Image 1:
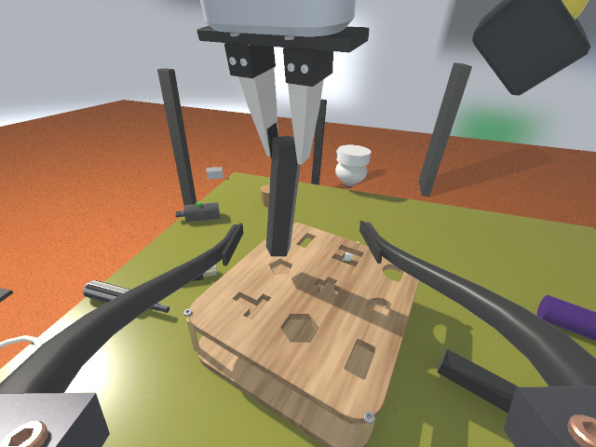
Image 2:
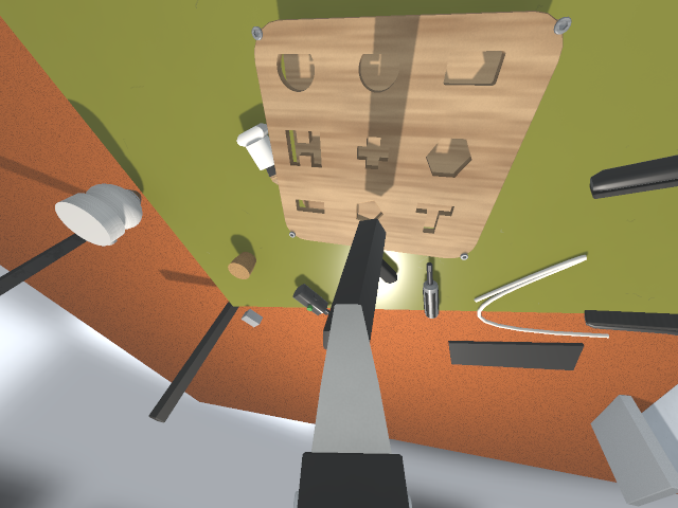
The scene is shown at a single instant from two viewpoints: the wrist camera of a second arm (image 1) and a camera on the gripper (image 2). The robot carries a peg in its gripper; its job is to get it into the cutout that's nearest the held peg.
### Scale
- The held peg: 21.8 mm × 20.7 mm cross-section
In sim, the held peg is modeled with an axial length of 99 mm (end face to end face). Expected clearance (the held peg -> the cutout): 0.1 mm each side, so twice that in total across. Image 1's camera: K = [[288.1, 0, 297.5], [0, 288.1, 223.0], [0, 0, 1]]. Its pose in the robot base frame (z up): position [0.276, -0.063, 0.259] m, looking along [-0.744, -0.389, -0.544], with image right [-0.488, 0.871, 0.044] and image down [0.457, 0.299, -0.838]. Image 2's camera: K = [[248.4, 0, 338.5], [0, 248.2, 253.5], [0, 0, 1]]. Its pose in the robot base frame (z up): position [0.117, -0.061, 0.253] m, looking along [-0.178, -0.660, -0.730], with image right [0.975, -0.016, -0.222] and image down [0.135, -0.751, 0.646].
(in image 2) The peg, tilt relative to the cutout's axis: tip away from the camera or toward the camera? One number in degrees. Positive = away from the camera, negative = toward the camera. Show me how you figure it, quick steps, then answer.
Tip at (371, 230)
50 mm back along its center line: (360, 273)
If it were straight, that would be at (360, 278)
The difference has a component of 4.3 px toward the camera
At about 1.15 px/mm, that's 4.3 / 1.15 = 3.7 mm
Its back end leans asin(3.7 / 50) = 4° that way, so its tip points away from the camera
Answer: +4
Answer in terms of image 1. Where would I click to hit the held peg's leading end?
(278, 249)
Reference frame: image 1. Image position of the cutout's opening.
(281, 266)
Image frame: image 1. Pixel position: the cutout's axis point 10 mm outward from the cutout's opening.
(281, 258)
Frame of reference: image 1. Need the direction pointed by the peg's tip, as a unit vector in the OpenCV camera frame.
[-0.11, 0.81, 0.57]
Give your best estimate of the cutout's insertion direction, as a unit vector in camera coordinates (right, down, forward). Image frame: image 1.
[-0.04, 0.84, 0.54]
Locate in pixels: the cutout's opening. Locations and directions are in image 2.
(368, 212)
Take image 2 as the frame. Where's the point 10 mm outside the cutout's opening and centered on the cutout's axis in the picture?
(366, 219)
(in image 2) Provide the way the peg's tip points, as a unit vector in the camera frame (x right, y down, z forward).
[0.22, -0.59, 0.78]
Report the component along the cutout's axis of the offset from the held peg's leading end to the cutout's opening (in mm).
23.8
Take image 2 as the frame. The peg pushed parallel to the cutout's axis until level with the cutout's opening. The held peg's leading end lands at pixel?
(374, 213)
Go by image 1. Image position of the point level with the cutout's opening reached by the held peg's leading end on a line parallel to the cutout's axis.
(278, 269)
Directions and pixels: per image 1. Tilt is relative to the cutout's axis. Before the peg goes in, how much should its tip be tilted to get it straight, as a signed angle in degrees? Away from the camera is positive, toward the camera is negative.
-2°
